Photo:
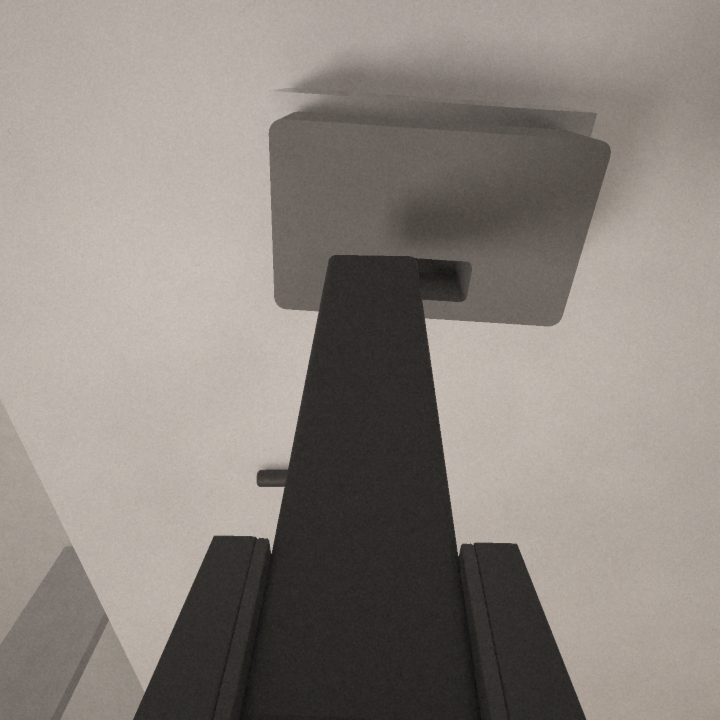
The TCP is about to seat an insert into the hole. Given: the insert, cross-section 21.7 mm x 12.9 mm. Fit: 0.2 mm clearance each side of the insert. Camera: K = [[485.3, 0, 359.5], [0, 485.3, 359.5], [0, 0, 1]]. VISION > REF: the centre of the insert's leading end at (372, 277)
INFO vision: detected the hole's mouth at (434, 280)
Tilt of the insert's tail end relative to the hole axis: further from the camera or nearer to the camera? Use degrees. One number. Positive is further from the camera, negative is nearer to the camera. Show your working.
If it were straight, the insert would be seen about 21° from end-on
It's seen about 27° from end-on
Its tail end leans 27 - 21 = 6° further from the camera, so its tip points nearer to the camera
=> 6
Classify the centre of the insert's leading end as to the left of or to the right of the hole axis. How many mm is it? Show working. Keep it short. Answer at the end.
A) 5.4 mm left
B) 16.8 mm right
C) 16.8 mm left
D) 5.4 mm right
Tip at (372, 277), hole at (434, 280)
Gap along the axis ≈ 27.2 mm
Pushed straight in, it lands at (372, 245)
Its miss has a component of 55.3 px to the left
Scale that way ≈ 3.3 px/mm
Offset = 55.3 / 3.3 = 16.8 mm
=> C
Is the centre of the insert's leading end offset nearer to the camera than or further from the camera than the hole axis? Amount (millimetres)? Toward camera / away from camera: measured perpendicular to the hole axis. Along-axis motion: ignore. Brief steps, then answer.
Tip at (372, 277), hole at (434, 280)
Gap along the axis ≈ 27.2 mm
Pushed straight in, it lands at (372, 245)
Its miss has a component of 45.1 px nearer to the camera
Scale that way ≈ 3.14 px/mm
Offset = 45.1 / 3.14 = 14.4 mm
=> nearer, 14.4 mm
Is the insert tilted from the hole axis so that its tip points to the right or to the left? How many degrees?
right, 1°
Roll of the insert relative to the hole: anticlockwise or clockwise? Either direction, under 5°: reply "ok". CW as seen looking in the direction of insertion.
ok
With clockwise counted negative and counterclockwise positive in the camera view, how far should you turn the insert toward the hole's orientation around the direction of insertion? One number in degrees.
-3°
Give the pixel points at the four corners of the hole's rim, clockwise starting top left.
(400, 257), (473, 261), (465, 302), (396, 298)
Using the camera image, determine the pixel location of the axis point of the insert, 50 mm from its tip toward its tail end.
(368, 415)
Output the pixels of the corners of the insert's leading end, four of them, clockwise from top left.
(332, 256), (413, 258), (410, 298), (333, 296)
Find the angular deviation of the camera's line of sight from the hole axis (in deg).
22°
